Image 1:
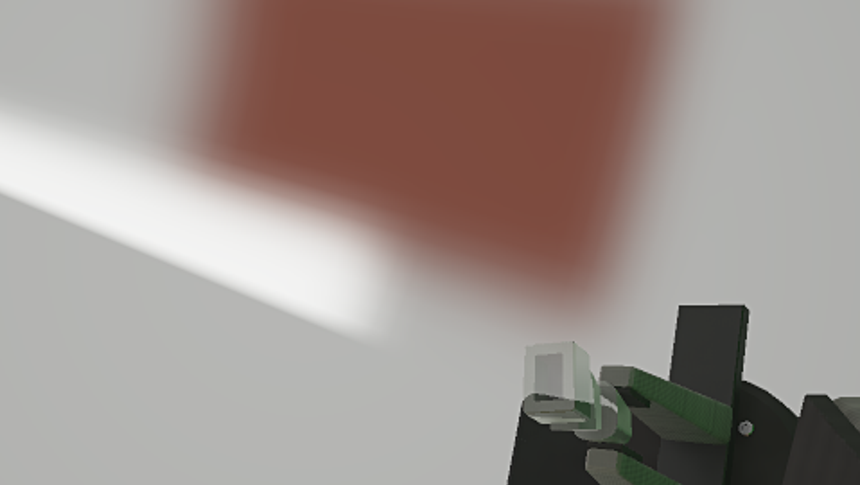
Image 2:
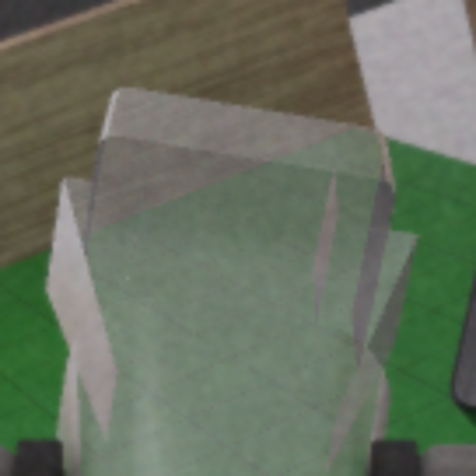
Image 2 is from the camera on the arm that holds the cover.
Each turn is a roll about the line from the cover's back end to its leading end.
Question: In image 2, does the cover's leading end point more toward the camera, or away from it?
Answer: away

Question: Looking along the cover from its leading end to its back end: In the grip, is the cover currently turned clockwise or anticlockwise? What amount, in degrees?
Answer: anticlockwise, 9 deg

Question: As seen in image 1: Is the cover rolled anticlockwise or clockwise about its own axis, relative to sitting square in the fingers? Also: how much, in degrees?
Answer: anticlockwise, 9 deg

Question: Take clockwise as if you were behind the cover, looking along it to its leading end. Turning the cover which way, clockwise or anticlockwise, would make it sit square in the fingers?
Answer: anticlockwise
